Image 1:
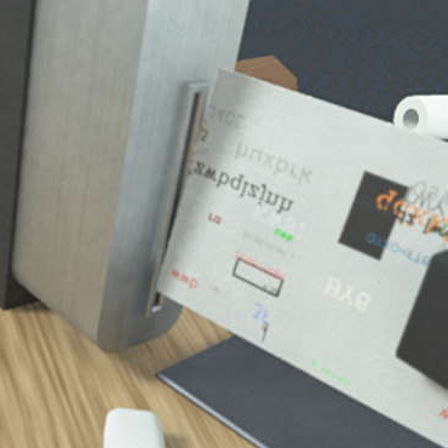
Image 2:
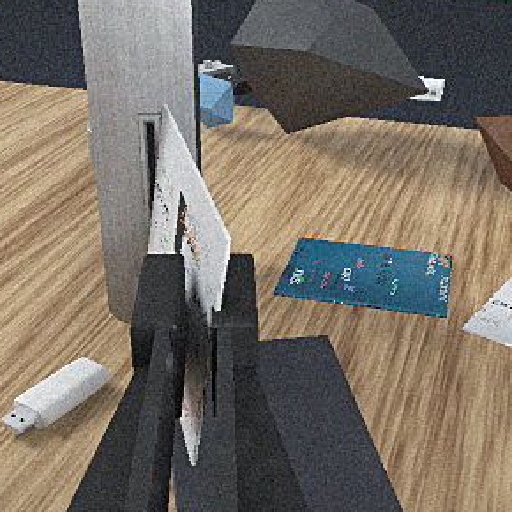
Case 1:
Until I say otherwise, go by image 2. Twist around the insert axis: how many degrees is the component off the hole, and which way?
9°, clockwise

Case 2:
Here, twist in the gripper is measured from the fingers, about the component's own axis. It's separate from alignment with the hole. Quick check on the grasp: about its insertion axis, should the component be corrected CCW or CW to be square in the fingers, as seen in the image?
CCW

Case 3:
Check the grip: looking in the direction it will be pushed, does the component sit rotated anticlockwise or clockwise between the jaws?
It sits rotated clockwise between the jaws.

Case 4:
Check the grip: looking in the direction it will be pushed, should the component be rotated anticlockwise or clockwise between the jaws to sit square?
It should be rotated anticlockwise between the jaws.

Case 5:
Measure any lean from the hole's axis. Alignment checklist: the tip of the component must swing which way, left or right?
right

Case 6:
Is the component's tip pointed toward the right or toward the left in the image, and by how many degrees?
Toward the left, 9°

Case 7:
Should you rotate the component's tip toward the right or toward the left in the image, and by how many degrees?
Toward the right, 9°

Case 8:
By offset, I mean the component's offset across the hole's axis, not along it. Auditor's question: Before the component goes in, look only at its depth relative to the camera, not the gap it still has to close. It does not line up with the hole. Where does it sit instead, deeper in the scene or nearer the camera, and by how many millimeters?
Nearer the camera, 6.4 mm

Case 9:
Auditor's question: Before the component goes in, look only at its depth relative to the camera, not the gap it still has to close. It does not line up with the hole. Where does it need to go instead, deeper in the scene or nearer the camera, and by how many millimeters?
Deeper in the scene, 6.4 mm

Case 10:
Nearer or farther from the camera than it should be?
nearer
